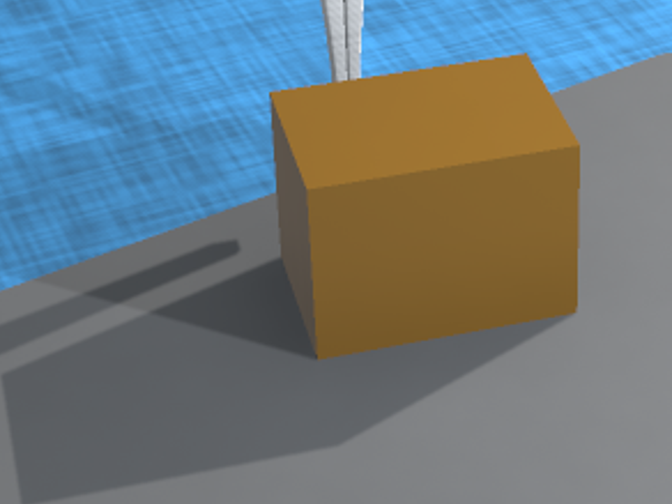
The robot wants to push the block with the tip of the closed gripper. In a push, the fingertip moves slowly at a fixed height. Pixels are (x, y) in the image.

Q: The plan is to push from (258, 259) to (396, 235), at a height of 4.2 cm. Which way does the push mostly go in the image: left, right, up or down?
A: right

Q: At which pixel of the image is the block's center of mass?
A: (424, 203)

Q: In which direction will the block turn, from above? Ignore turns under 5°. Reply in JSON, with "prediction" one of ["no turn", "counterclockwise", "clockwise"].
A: {"prediction": "counterclockwise"}
